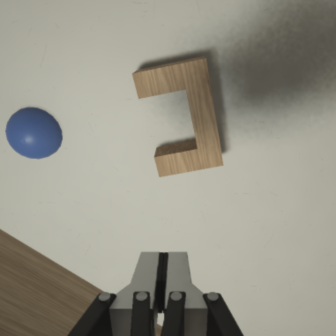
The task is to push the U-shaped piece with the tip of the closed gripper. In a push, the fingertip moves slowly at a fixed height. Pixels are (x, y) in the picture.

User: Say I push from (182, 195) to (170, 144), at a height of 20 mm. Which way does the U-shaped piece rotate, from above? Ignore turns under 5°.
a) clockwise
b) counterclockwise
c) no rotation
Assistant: a
